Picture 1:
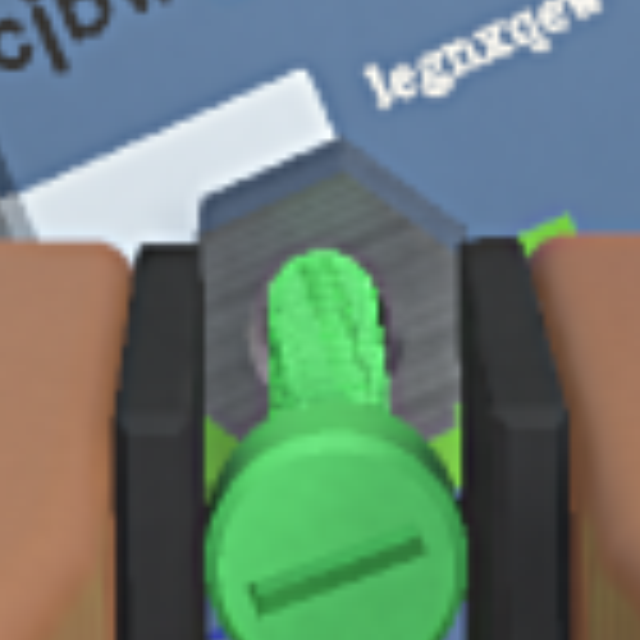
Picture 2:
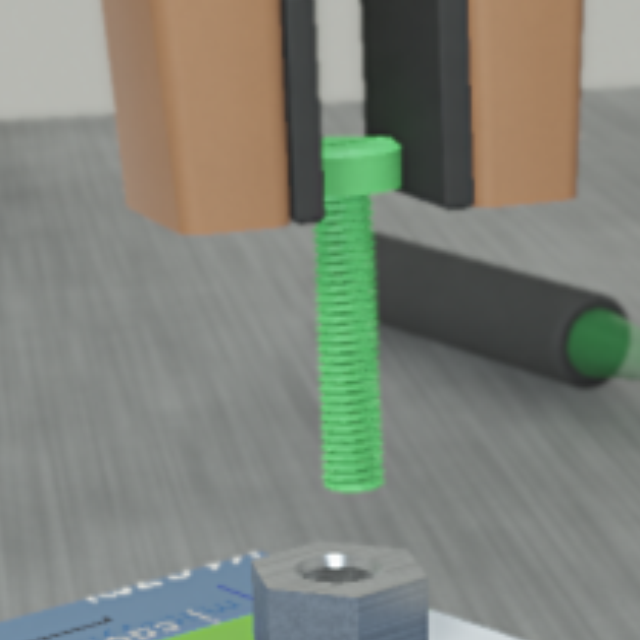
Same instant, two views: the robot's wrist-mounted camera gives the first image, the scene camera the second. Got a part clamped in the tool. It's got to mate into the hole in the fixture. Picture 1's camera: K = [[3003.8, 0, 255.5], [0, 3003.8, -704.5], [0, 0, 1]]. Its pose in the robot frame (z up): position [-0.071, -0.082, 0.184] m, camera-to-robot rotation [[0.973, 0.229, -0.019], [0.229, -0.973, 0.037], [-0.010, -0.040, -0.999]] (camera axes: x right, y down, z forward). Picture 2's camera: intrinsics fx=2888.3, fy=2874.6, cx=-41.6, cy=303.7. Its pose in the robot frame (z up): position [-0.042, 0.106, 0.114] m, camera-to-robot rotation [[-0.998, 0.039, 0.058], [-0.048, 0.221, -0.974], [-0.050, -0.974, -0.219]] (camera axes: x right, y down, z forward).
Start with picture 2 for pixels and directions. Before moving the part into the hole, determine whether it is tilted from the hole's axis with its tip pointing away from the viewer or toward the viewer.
Toward
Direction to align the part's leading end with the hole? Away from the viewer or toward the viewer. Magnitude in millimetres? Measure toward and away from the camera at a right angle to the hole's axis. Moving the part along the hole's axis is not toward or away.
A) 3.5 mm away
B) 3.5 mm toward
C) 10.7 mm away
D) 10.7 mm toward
A
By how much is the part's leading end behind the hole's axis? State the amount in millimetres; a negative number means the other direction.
-3.5
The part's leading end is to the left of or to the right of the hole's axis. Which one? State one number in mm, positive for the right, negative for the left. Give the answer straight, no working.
+1.4
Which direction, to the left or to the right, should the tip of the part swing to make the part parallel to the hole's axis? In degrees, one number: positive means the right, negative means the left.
-1
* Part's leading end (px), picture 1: (322,303)
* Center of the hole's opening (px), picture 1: (326,331)
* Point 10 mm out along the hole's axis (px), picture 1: (329,400)
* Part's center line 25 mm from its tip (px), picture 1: (334,534)
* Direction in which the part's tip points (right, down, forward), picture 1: [0.00, 0.00, 1.00]
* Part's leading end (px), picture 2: (353,484)
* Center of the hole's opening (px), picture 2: (338,568)
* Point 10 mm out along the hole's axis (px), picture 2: (335,453)
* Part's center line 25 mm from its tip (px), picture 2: (341,181)
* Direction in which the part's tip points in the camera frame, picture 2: [0.06, 0.98, 0.18]
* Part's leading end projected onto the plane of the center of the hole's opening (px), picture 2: (355,581)
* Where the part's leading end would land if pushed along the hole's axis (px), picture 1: (320,252)
